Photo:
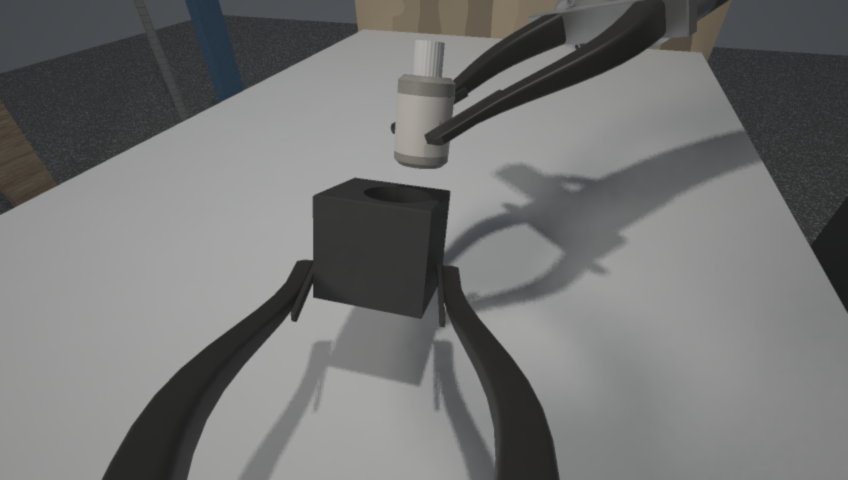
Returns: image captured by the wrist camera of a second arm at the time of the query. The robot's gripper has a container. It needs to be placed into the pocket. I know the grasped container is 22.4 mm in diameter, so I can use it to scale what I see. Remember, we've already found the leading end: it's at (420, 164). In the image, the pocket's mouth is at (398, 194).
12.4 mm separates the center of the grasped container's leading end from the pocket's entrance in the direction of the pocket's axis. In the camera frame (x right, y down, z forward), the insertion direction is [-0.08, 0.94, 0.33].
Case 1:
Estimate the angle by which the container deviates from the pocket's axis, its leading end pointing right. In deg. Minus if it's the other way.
0

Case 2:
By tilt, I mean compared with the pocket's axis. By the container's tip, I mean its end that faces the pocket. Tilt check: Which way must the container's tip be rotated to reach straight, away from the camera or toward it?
The tip must be rotated 3° toward the camera.

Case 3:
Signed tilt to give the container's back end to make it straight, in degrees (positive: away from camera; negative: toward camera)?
+3°

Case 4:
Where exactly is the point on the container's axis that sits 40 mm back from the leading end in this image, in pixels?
(428, 59)

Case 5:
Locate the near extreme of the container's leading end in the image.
(420, 168)

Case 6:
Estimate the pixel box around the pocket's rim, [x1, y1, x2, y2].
[363, 186, 431, 202]

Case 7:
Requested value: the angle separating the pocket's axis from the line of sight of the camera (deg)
77°

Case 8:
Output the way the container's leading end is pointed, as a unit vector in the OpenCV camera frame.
[-0.08, 0.92, 0.38]

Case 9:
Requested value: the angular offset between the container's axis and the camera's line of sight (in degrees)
78°

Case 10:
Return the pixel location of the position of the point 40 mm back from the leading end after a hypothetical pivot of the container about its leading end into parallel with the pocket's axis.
(429, 59)

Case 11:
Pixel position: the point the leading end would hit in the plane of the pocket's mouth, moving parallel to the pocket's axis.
(418, 193)
